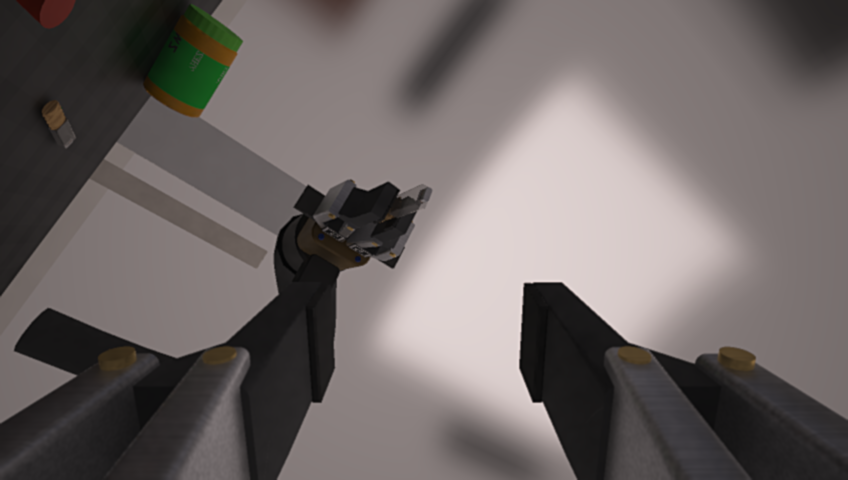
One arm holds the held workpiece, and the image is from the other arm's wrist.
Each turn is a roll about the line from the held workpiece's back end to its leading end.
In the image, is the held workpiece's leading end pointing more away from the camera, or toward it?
toward
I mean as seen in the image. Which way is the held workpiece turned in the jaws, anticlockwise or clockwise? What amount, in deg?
anticlockwise, 8°
